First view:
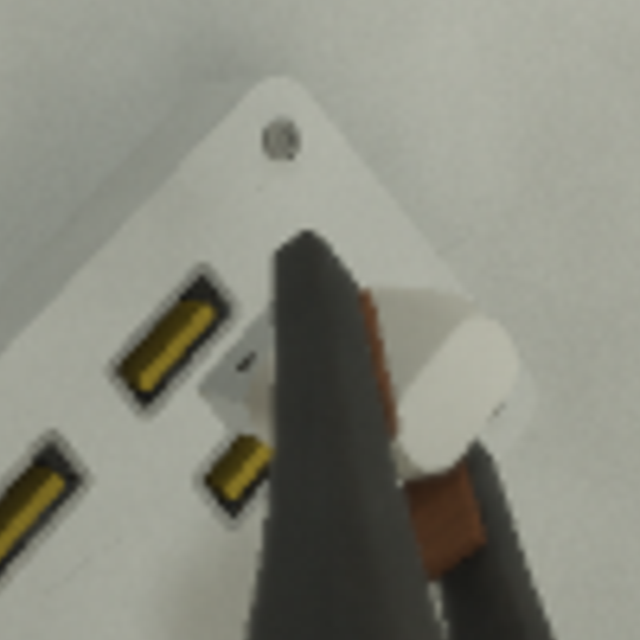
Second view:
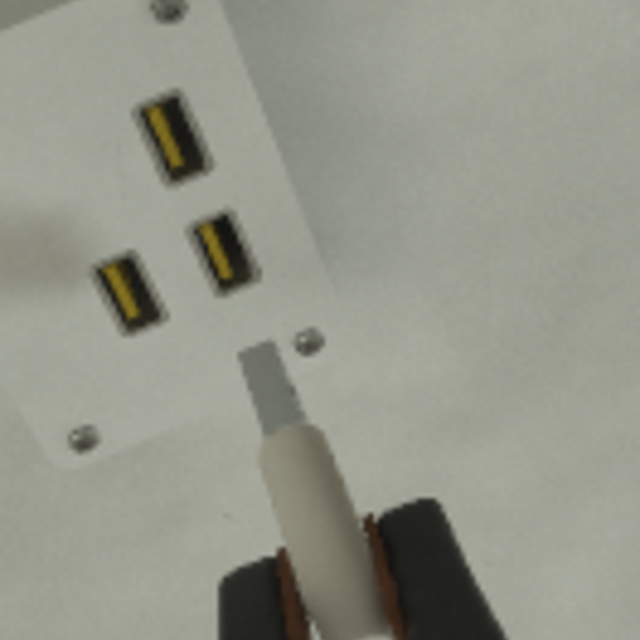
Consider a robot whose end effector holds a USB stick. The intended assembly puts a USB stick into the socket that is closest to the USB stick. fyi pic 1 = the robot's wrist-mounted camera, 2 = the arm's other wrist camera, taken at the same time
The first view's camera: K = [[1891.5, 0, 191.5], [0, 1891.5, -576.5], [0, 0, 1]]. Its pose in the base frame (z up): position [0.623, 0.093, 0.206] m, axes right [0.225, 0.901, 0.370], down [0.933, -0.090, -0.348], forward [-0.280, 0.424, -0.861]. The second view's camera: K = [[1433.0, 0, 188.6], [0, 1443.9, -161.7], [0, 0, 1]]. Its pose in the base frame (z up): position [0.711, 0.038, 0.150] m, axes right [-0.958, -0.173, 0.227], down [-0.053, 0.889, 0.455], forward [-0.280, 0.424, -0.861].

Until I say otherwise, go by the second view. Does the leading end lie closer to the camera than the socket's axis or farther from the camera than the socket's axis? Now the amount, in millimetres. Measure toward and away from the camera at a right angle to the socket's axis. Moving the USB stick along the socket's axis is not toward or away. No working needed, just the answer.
0.0 mm
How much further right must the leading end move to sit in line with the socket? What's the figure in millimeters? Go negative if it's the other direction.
-0.1
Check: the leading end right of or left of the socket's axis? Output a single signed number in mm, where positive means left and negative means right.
-0.1
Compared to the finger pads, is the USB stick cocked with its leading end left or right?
Left
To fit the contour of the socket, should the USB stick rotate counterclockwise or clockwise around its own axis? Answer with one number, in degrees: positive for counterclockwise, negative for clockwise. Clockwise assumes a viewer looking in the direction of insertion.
0
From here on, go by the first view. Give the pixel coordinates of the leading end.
(257, 354)
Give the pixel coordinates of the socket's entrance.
(174, 340)
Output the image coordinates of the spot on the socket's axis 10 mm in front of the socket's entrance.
(214, 347)
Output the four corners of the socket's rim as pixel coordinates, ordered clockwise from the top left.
(202, 271), (233, 310), (145, 410), (113, 370)
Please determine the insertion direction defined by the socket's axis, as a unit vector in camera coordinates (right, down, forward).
[-0.37, 0.35, 0.86]
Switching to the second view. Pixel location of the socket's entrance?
(224, 253)
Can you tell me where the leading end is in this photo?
(269, 377)
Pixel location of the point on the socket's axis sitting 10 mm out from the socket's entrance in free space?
(245, 312)
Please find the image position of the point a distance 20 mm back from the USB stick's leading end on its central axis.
(322, 530)
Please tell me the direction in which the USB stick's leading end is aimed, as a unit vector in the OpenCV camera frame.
[-0.23, -0.46, 0.86]
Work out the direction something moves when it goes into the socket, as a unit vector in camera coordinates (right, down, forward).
[-0.23, -0.45, 0.86]
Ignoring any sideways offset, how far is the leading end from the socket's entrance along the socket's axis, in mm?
20.0 mm
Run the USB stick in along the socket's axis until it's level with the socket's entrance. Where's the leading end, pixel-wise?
(225, 253)
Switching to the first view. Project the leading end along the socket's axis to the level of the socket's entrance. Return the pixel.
(173, 338)
